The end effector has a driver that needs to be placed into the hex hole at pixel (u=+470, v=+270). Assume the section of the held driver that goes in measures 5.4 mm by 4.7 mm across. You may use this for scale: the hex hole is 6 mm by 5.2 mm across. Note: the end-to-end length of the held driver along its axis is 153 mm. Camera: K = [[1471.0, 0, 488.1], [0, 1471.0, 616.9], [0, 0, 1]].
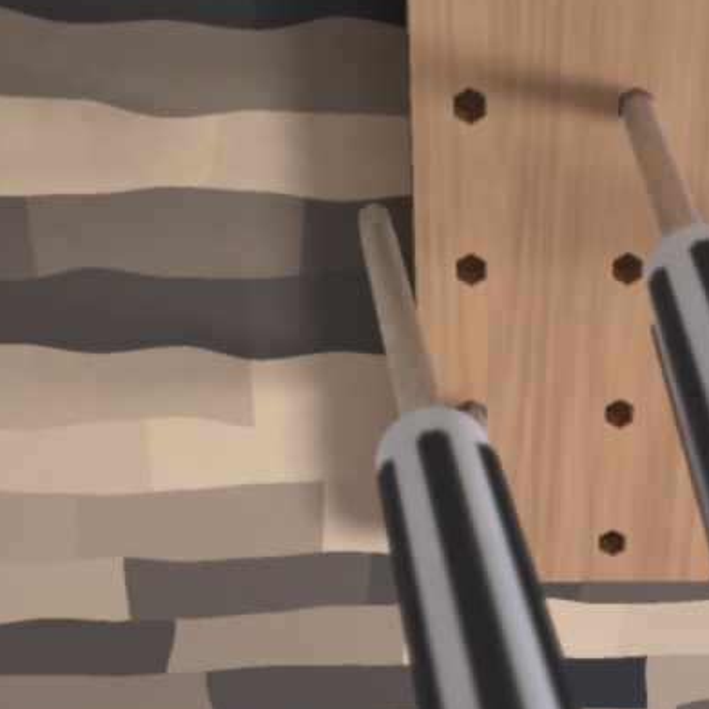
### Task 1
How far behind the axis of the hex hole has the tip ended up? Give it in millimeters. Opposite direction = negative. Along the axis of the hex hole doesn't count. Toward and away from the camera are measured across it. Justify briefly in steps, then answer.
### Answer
Tip at (373, 218), hex hole at (470, 270)
Gap along the axis ≈ 12.1 mm
Pushed straight in, it lands at (376, 194)
Its miss has a component of 68.0 px toward the viewer
Scale that way ≈ 5.69 px/mm
Offset = 68.0 / 5.69 = 12.0 mm
Answer: -12.0

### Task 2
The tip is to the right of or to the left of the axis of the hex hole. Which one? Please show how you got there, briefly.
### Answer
Tip at (373, 218), hex hole at (470, 270)
Gap along the axis ≈ 12.1 mm
Pushed straight in, it lands at (376, 194)
Its miss has a component of 98.0 px to the left
Scale that way ≈ 5.85 px/mm
Offset = 98.0 / 5.85 = 16.8 mm
Answer: left

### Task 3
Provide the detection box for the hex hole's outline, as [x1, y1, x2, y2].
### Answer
[455, 254, 485, 285]

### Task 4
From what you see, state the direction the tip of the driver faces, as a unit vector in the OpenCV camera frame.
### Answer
[-0.15, -0.55, 0.82]

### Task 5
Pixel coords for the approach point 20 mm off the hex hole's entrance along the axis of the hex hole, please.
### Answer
(470, 314)

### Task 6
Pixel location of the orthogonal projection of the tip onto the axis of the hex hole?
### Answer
(470, 296)

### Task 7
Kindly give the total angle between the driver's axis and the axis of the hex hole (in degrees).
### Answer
8
